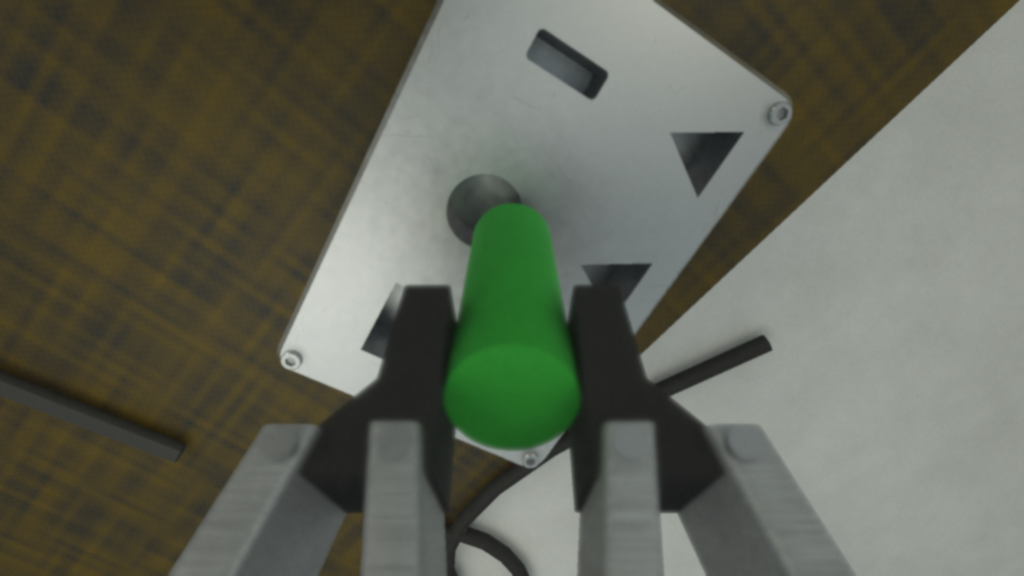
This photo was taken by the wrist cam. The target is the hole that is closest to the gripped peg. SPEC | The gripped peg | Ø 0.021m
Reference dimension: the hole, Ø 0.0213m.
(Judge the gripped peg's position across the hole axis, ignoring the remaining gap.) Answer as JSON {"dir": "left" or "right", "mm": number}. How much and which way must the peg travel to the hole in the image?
{"dir": "left", "mm": 6.2}

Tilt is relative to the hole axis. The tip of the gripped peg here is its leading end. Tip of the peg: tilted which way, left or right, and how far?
4.5° to the right

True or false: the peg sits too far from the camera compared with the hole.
True

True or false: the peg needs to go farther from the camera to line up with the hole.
False

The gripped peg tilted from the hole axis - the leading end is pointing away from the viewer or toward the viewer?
toward

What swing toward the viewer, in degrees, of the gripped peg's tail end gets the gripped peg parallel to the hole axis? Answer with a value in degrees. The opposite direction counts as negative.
4.9
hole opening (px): [484, 212]
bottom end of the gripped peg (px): [512, 240]
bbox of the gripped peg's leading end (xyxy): [473, 203, 550, 275]
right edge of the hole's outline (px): [522, 206]
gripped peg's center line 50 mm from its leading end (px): [512, 346]
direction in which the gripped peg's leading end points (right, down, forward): [0.00, -0.47, 0.88]
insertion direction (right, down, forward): [-0.07, -0.38, 0.92]
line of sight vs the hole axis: 13.7 degrees

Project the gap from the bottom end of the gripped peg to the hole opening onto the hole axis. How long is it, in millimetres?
Unclear from nearly end-on: about 0 to 11 mm. A side view would help.
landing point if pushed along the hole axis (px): [510, 232]
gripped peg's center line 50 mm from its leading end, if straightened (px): [530, 323]
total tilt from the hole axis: 6.6 degrees
